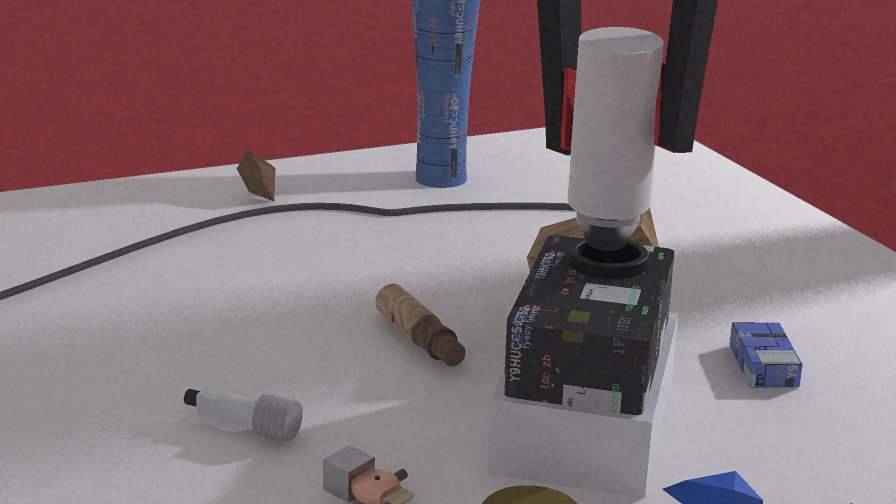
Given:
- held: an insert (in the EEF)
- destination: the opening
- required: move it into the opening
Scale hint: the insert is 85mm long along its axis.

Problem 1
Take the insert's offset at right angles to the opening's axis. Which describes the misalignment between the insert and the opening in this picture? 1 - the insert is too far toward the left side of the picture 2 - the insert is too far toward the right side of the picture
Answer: 1
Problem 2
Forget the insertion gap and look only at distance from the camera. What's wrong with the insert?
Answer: Too close to the camera.
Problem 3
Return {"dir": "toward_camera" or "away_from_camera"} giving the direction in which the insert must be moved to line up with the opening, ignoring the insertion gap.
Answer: {"dir": "away_from_camera"}
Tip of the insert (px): (606, 243)
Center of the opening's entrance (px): (608, 250)
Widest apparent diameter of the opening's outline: 63 px
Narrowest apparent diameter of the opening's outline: 24 px
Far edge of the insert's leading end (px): (606, 236)
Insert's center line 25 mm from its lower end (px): (610, 186)
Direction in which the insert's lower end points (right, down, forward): [-0.02, 0.92, 0.39]
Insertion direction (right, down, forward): [-0.02, 0.92, 0.39]
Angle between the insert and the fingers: 28°
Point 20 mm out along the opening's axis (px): (612, 205)
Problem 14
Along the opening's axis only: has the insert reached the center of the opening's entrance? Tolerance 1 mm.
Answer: No
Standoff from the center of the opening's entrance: 0.0052 m
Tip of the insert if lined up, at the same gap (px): (609, 238)
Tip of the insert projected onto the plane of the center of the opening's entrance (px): (605, 255)
